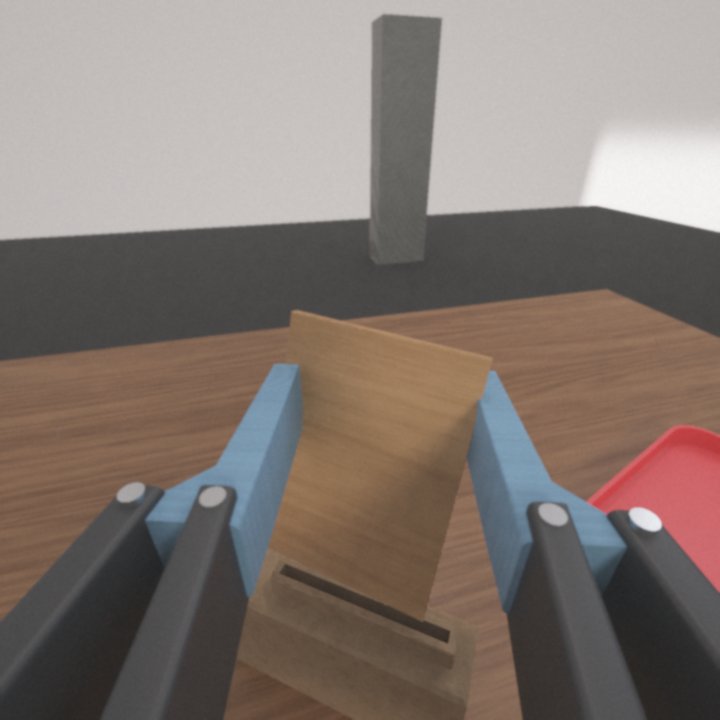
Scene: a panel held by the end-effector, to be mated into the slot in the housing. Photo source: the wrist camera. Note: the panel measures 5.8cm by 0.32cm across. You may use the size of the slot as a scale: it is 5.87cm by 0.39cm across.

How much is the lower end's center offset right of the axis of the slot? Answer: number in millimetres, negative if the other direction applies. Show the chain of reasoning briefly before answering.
Lower end at (340, 578), slot at (359, 600)
Gap along the axis ≈ 4.1 mm
Pushed straight in, it lands at (340, 585)
Its miss has a component of 18.9 px left
Scale that way ≈ 3.02 px/mm
Offset = 18.9 / 3.02 = 6.3 mm
So: -6.3
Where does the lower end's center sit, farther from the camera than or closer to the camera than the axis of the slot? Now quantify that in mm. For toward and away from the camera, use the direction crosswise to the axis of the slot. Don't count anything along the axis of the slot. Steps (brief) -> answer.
Lower end at (340, 578), slot at (359, 600)
Gap along the axis ≈ 4.1 mm
Pushed straight in, it lands at (340, 585)
Its miss has a component of 15.6 px farther from the camera
Scale that way ≈ 3.0 px/mm
Offset = 15.6 / 3.0 = 5.2 mm
So: Farther, 5.2 mm
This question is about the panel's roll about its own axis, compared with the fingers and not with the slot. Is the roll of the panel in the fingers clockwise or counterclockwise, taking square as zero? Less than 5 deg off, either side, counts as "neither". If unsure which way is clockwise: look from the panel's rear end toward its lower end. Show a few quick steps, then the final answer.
Across its lower end, its midline runs from (267, 543) to (424, 618)
Square in the fingers, that would run from (254, 562) to (426, 594)
So it's rolled about 19° clockwise
So: Clockwise
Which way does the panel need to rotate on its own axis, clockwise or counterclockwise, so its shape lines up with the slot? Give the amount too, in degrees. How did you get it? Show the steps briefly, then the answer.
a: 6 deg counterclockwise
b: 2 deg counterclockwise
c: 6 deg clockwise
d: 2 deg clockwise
Across its lower end, its midline runs from (267, 543) to (424, 618)
Matched to the slot, that would run from (265, 545) to (424, 616)
So it's rolled about 2° clockwise
So: b
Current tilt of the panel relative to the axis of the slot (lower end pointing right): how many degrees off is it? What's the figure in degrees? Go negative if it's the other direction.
-10
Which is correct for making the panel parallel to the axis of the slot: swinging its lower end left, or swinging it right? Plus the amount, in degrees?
Right, 10 deg
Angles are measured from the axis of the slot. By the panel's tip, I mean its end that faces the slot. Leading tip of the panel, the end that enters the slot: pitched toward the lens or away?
Toward the lens
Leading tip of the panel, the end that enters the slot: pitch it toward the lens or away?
Away
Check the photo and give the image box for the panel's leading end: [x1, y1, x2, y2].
[264, 541, 425, 622]
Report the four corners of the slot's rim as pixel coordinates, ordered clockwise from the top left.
(285, 563), (450, 630), (448, 643), (279, 573)
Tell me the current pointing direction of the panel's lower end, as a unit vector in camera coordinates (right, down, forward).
[-0.16, 0.95, 0.28]
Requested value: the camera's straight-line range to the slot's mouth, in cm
15.4 cm
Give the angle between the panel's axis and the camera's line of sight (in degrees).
46 deg
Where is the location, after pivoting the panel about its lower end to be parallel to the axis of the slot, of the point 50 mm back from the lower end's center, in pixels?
(335, 468)
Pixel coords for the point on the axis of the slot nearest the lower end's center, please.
(359, 593)
